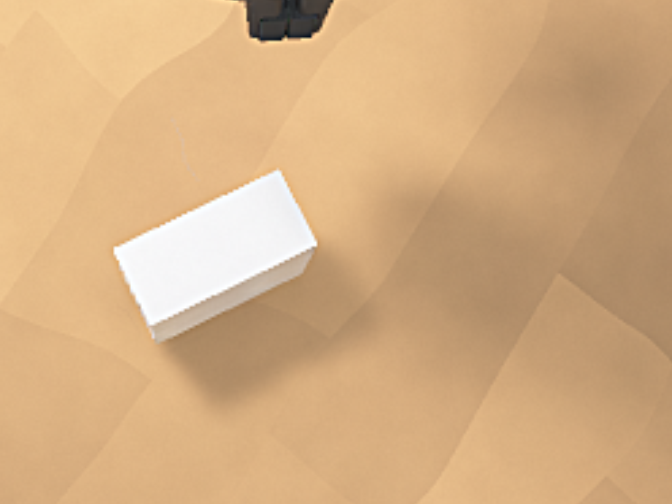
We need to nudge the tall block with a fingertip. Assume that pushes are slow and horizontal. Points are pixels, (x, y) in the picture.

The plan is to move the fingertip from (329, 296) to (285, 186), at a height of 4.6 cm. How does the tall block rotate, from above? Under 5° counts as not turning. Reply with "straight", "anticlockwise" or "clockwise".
anticlockwise
